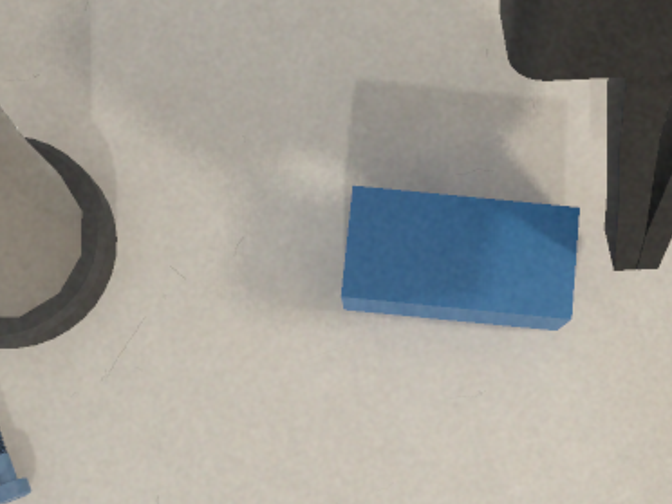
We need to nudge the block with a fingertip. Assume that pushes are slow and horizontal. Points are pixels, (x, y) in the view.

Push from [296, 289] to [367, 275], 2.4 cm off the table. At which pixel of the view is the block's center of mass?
[457, 260]

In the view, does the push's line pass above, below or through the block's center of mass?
Through it

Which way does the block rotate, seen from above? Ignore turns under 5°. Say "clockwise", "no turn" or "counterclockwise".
no turn
